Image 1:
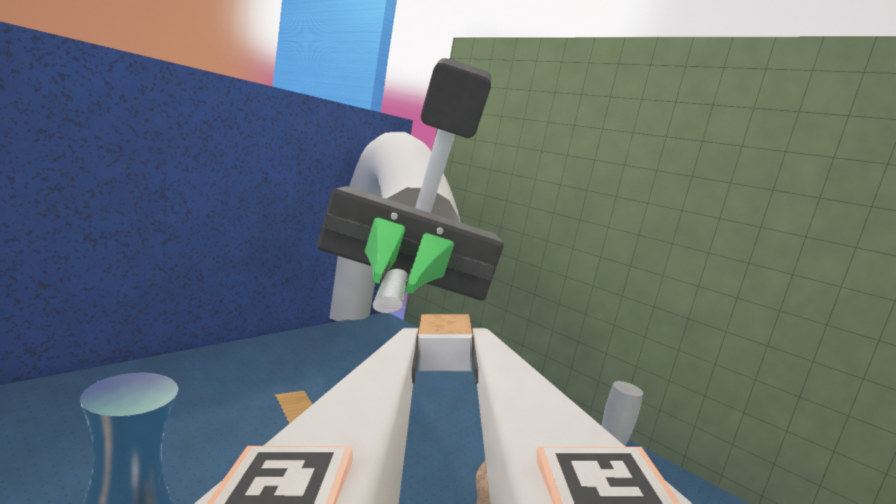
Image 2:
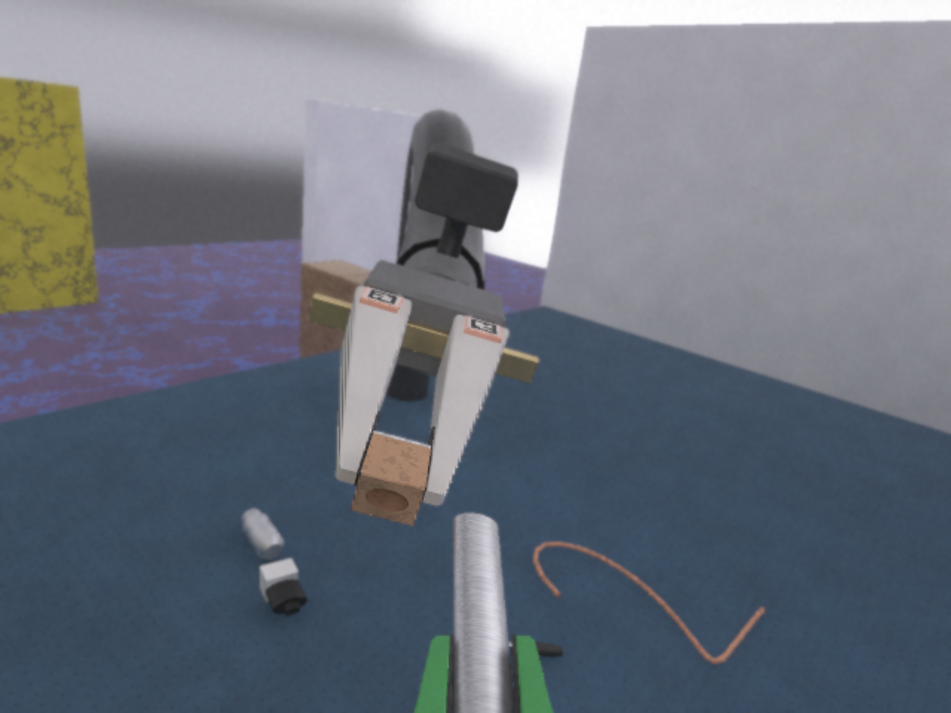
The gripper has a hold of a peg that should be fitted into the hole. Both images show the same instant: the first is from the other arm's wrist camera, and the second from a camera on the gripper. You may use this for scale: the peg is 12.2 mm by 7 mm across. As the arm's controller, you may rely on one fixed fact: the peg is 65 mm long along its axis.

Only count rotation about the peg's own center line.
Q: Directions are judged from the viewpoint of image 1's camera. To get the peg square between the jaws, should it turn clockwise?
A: Yes

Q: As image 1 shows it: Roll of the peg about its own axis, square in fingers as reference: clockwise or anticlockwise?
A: Anticlockwise

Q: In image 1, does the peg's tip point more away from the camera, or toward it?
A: Toward

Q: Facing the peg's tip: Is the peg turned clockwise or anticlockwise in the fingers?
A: Anticlockwise

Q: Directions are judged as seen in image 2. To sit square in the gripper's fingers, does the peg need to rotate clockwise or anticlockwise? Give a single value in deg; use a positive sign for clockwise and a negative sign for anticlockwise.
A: -19.5
